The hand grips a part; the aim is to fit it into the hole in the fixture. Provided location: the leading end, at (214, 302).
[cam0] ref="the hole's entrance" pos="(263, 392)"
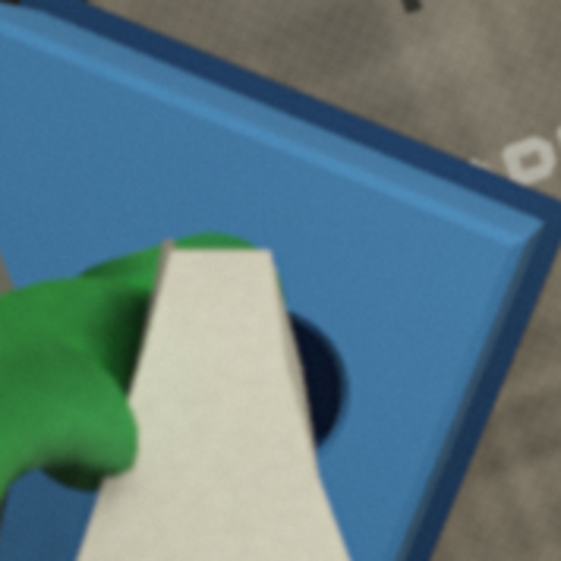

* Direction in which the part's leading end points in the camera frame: [-0.04, -0.11, 0.99]
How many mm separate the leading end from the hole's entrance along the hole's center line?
Unclear from nearly end-on: roughly 5 to 27 mm. A side view would help.
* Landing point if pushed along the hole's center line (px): (262, 284)
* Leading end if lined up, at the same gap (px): (216, 425)
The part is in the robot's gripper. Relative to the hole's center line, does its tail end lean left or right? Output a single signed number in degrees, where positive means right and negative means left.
3
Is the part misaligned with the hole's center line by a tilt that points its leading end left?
Yes
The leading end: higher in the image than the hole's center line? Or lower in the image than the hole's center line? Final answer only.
Higher
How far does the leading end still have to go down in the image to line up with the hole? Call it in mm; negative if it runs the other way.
10
